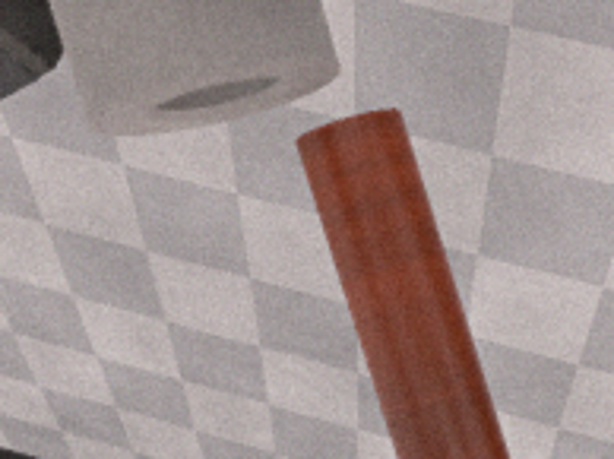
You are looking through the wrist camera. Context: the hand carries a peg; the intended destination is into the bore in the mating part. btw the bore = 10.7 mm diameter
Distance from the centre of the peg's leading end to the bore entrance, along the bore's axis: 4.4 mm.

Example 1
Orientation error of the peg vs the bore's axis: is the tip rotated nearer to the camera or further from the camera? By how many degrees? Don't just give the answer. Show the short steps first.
Tip at (348, 126)
30 mm back along its center line: (447, 436)
If it were straight, that would be at (439, 436)
The difference has a component of 2.4 px nearer to the camera
At about 2.74 px/mm, that's 2.4 / 2.74 = 0.9 mm
Its back end leans asin(0.9 / 30) = 2° that way, so its tip points further from the camera
=> 2° further
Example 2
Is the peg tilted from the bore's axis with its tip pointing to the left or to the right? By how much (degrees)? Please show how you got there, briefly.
Tip at (348, 126)
30 mm back along its center line: (447, 436)
If it were straight, that would be at (439, 436)
The difference has a component of 6.9 px to the right
At about 10.69 px/mm, that's 6.9 / 10.69 = 0.6 mm
Its back end leans asin(0.6 / 30) = 1° that way, so its tip points to the left
=> 1° left
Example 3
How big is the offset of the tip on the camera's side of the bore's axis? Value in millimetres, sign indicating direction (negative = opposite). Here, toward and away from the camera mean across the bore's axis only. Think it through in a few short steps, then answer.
Tip at (348, 126), bore at (220, 100)
Gap along the axis ≈ 4.4 mm
Pushed straight in, it lands at (334, 80)
Its miss has a component of 8.4 px further from the camera
Scale that way ≈ 2.26 px/mm
Offset = 8.4 / 2.26 = 3.7 mm
=> -3.7
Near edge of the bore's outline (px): (212, 88)
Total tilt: 2°
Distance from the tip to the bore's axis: 10.7 mm
